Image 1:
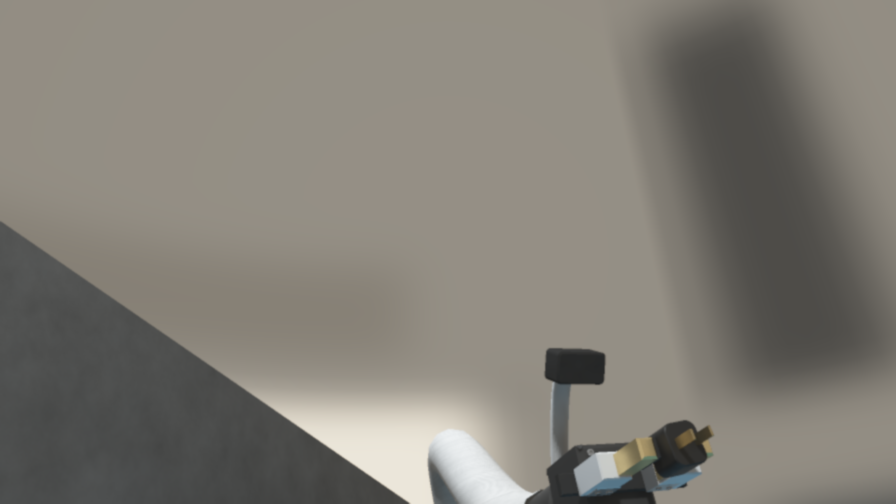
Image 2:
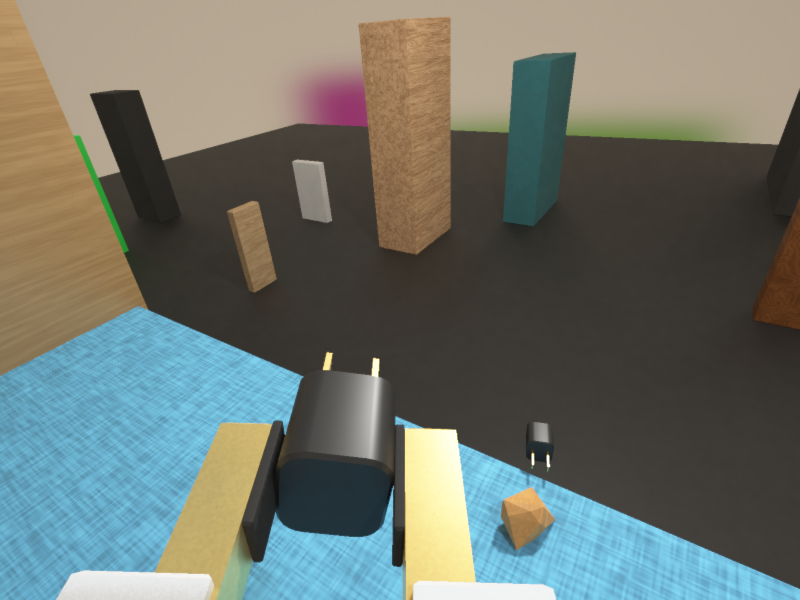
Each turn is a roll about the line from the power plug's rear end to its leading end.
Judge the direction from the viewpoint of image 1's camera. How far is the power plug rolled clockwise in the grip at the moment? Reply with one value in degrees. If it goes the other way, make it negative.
-7

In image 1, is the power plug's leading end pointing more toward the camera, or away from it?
toward

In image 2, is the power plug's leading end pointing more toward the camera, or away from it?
away

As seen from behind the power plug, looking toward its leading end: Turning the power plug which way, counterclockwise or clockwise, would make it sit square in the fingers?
counterclockwise
